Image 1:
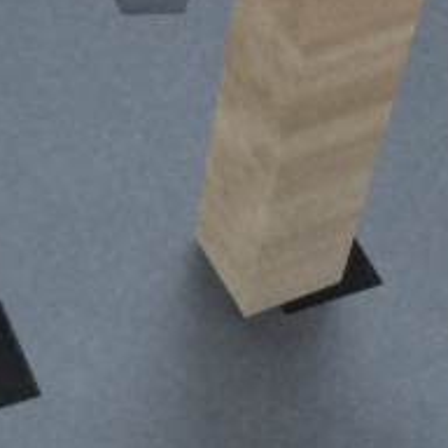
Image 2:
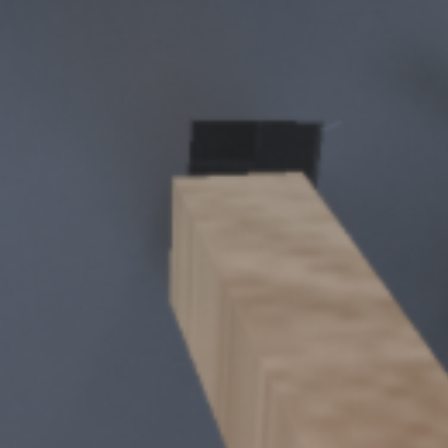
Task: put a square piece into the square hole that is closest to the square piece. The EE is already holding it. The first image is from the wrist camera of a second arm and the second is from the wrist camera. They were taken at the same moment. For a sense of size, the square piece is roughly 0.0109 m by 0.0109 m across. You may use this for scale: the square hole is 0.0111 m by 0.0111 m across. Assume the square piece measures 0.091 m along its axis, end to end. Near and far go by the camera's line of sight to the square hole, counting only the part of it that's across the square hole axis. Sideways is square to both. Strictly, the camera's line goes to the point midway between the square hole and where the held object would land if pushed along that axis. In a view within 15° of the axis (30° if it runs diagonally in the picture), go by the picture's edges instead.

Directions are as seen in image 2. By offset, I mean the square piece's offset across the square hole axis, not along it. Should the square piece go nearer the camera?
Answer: Yes
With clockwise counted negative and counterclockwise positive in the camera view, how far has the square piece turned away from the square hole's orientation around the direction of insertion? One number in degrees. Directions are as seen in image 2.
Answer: +3.3°
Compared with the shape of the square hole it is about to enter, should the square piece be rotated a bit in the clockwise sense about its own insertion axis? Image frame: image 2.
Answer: Yes
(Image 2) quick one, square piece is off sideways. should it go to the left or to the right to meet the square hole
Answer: to the right
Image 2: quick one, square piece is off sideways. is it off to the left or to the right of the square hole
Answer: to the left
